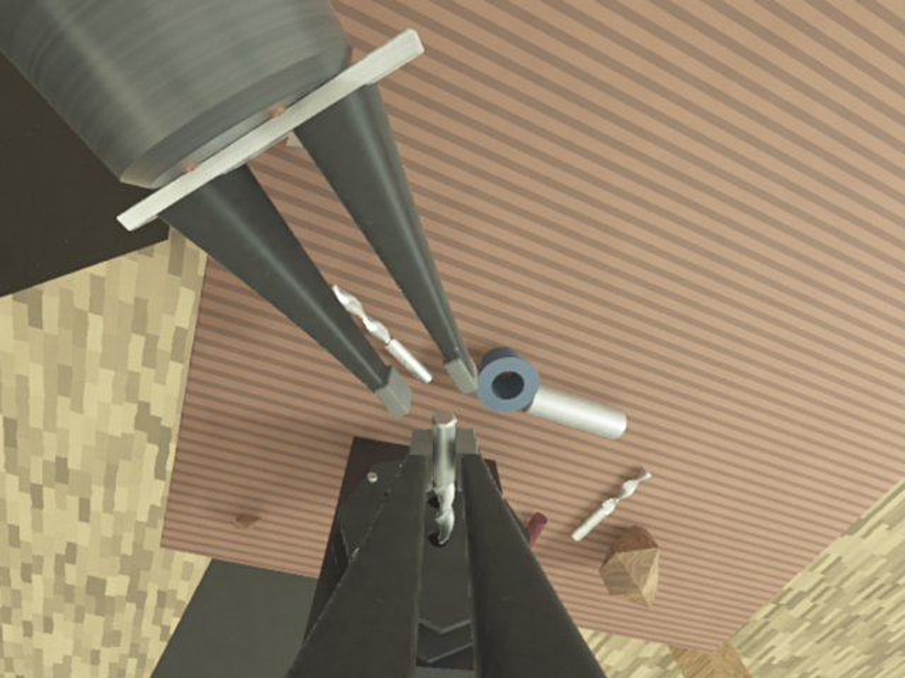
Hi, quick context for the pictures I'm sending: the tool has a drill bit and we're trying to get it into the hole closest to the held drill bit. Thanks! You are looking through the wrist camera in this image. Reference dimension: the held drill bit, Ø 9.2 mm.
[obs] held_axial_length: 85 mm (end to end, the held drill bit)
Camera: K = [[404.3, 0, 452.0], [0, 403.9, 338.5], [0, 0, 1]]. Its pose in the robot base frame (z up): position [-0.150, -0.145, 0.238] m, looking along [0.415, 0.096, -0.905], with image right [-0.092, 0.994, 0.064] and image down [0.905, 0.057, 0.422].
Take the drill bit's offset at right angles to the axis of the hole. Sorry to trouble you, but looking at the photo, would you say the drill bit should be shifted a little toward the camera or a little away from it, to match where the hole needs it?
toward

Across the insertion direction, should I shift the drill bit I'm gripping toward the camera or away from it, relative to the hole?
I should shift it toward the camera.

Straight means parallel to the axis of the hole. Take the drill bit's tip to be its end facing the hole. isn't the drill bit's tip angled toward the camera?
no

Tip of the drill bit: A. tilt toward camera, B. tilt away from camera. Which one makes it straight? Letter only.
A

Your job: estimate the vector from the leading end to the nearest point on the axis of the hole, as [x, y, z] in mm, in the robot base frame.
[-0.5, -3.0, 0.5]

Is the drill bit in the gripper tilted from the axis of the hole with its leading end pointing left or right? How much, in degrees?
right, 11°

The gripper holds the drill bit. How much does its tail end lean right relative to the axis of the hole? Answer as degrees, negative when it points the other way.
-11

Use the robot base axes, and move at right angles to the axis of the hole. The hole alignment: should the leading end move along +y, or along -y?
-y
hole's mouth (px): (437, 538)
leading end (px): (444, 536)
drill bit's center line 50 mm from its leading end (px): (443, 474)
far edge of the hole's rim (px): (440, 530)
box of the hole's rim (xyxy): [427, 529, 447, 547]
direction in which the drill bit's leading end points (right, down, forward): [-0.01, 0.81, 0.58]
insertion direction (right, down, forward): [-0.26, 0.88, 0.39]
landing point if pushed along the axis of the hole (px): (443, 538)
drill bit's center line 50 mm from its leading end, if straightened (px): (471, 460)
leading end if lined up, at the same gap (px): (438, 536)
